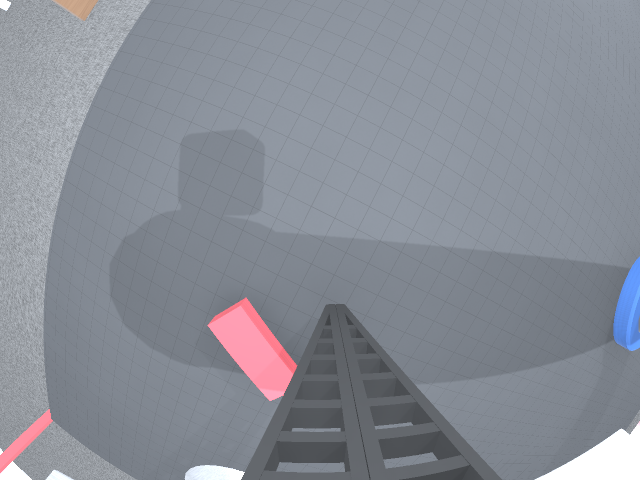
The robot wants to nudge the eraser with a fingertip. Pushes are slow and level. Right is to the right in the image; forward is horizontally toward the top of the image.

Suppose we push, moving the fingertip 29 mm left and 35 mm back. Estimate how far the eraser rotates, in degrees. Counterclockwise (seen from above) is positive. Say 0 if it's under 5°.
-25
